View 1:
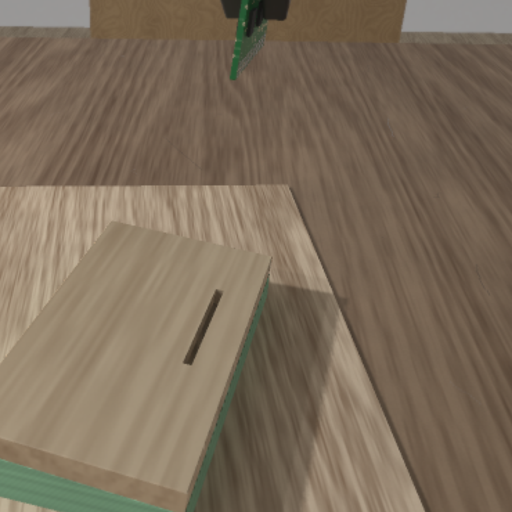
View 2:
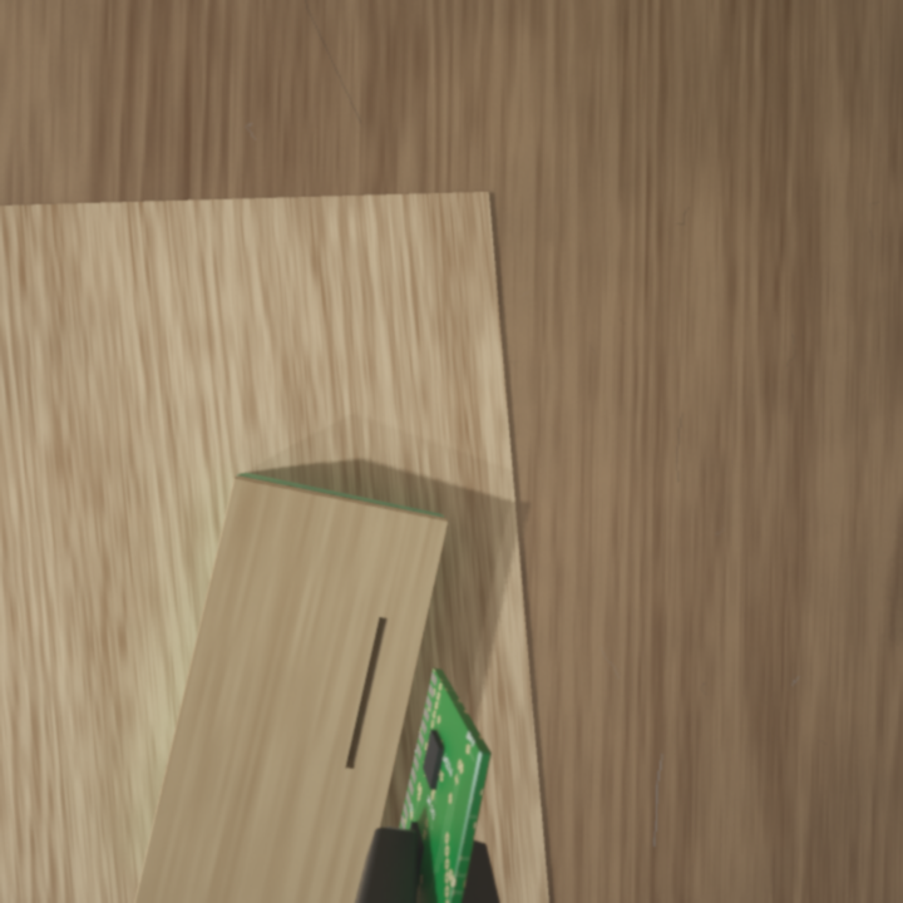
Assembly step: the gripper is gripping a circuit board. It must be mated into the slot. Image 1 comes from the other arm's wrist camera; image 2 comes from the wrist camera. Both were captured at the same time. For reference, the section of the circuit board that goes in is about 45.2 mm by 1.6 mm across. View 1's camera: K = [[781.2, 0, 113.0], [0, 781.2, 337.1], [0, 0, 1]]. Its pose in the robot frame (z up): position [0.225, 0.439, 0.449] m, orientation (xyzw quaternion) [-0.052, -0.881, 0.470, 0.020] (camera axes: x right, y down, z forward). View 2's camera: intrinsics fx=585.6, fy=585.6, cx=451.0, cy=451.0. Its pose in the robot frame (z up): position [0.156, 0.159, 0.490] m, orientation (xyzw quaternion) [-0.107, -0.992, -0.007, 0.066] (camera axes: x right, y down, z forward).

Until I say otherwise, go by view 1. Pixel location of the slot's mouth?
(204, 324)
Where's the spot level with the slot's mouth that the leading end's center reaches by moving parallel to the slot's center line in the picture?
(207, 299)
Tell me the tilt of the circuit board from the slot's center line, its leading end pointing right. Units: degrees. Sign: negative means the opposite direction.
0
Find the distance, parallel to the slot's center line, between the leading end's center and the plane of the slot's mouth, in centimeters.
8.0 cm
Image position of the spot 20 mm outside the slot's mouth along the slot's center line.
(213, 271)
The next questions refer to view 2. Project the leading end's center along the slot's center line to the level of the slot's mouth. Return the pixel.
(369, 641)
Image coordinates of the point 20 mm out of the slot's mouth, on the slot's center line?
(372, 723)
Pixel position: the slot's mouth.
(366, 692)
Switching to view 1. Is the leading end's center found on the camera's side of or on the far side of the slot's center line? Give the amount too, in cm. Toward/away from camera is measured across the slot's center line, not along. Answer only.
1.6 cm to the far side
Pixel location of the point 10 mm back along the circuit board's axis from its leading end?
(254, 23)
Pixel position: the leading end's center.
(248, 61)
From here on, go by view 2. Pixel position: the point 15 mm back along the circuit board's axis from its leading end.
(424, 859)
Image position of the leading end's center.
(409, 800)
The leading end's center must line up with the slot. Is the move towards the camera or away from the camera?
Away
